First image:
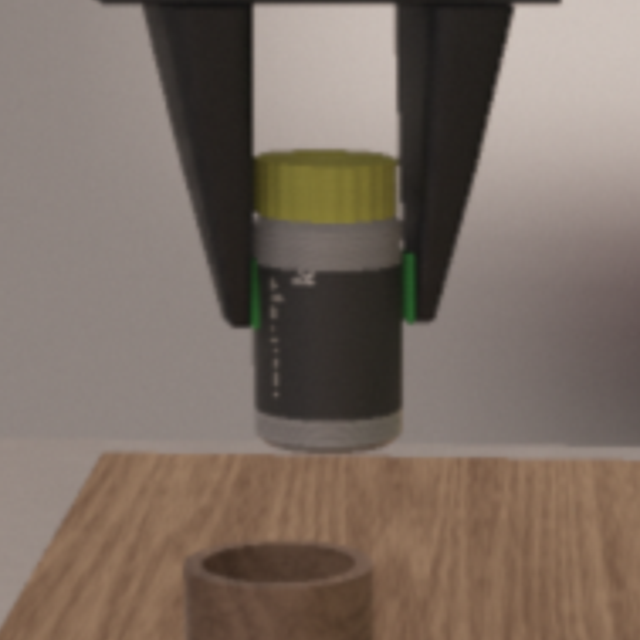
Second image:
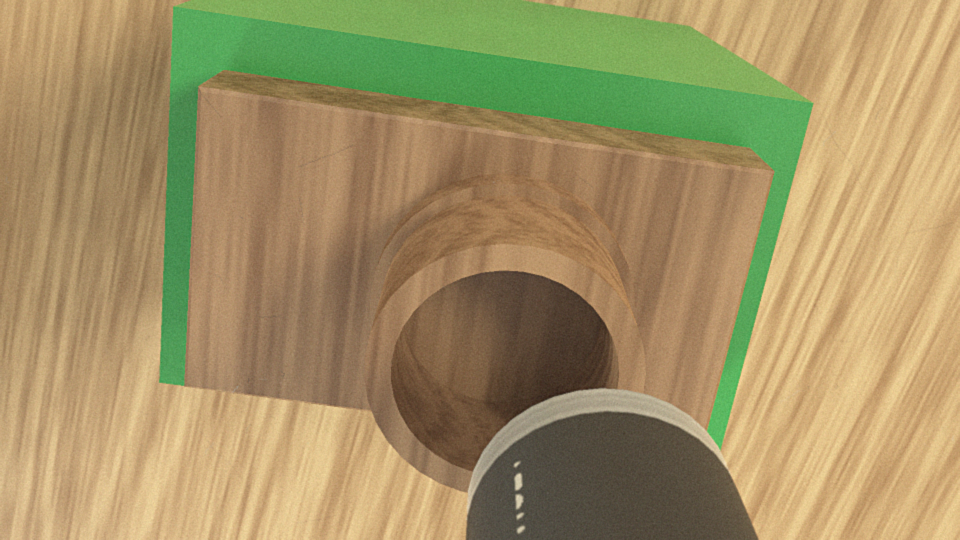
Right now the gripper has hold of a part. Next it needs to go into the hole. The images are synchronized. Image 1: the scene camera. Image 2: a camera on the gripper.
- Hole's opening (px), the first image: [278, 562]
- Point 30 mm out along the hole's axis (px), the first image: [276, 435]
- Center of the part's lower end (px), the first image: [328, 439]
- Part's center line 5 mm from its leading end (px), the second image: [601, 520]
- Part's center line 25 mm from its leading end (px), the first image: [327, 330]

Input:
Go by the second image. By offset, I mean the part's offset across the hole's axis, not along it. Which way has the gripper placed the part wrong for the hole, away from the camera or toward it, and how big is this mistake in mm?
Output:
Away from the camera, 4.0 mm.

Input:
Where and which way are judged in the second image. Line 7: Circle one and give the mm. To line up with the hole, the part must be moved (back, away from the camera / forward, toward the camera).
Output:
Forward, toward the camera, 4.0 mm
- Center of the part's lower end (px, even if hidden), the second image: [597, 497]
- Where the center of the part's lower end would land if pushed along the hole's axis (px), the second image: [578, 392]
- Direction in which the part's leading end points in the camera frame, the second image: [0.01, -0.35, 0.94]
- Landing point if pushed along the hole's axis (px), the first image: [330, 562]
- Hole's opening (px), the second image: [504, 377]
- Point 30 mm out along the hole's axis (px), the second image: [508, 483]
